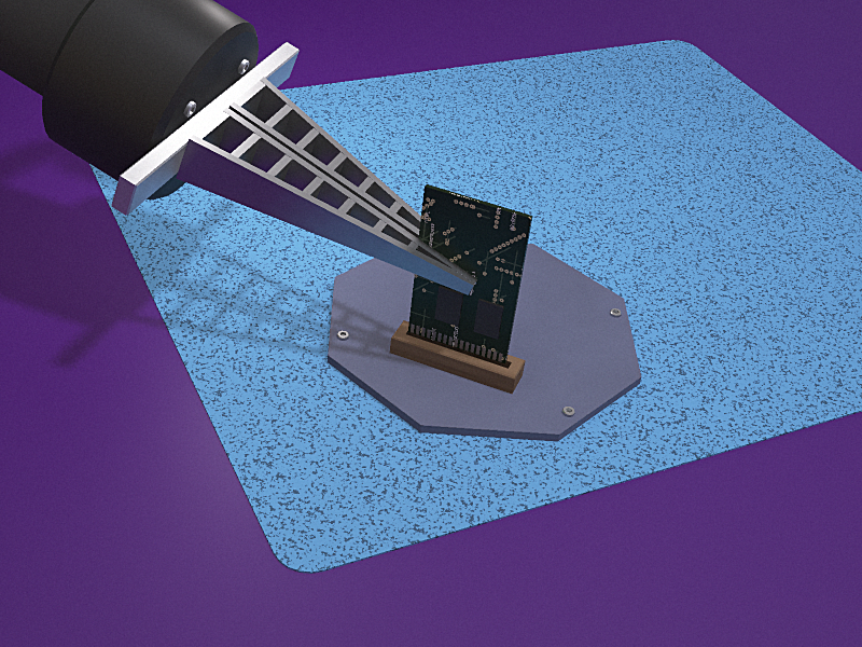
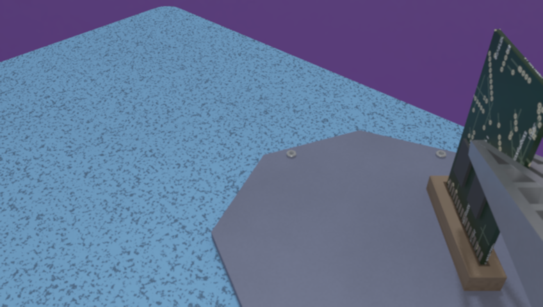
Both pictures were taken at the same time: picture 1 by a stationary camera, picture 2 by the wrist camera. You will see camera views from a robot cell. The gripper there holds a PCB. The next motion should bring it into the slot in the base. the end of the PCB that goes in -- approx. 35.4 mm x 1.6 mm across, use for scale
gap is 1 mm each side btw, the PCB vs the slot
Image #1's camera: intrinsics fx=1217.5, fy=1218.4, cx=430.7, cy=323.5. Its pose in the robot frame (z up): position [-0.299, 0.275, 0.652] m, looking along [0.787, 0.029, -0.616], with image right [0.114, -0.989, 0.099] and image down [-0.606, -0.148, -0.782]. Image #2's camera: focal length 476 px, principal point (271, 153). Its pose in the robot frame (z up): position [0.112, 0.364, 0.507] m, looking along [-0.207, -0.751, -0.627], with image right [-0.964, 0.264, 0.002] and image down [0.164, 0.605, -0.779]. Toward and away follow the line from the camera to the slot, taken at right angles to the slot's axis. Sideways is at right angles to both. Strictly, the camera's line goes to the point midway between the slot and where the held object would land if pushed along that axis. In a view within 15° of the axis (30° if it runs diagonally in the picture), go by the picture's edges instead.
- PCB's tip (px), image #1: (456, 346)
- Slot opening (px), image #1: (458, 348)
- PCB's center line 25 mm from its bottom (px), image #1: (465, 287)
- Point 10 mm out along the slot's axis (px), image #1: (461, 325)
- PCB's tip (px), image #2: (464, 221)
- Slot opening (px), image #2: (464, 220)
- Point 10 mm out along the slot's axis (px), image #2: (472, 198)
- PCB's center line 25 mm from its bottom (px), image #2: (485, 162)
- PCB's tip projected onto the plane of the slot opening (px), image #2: (464, 221)
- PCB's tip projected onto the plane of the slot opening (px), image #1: (456, 347)
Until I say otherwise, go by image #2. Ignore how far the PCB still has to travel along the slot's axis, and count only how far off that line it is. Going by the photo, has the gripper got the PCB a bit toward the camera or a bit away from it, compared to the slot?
A bit toward the camera, 0.7 mm.
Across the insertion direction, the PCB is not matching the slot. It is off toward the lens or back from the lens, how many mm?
Toward the lens, 0.7 mm.
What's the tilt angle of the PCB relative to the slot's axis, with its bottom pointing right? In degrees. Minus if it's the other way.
0
